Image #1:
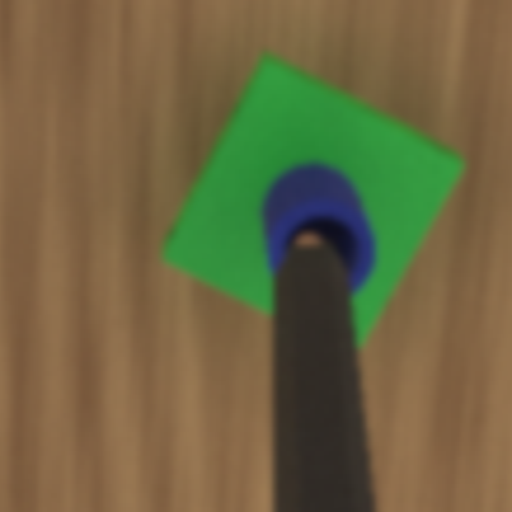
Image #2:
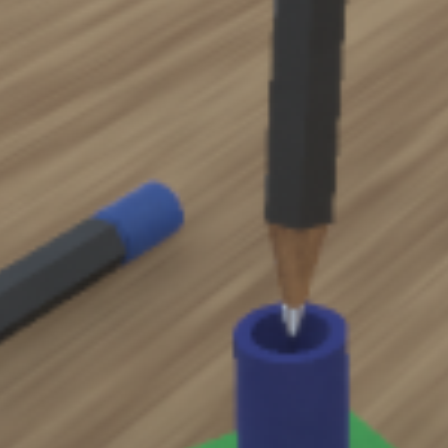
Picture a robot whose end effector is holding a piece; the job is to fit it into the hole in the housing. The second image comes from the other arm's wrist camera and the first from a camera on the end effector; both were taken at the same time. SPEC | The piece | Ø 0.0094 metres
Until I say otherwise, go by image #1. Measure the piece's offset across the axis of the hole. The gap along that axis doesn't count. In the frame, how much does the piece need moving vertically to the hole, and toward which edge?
2.7 mm, toward the bottom edge
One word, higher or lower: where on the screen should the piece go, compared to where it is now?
lower
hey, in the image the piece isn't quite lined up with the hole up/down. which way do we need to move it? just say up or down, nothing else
down
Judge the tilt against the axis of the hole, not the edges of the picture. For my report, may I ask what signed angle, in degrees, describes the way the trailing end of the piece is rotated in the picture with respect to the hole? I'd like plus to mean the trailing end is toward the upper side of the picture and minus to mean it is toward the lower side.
-4°
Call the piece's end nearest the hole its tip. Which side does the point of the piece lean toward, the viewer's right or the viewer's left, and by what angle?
The viewer's right, 2°
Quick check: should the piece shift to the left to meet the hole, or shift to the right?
It should shift to the right.
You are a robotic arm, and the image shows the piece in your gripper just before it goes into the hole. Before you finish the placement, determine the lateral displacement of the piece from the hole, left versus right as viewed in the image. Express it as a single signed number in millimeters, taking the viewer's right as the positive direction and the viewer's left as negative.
-1.9 mm
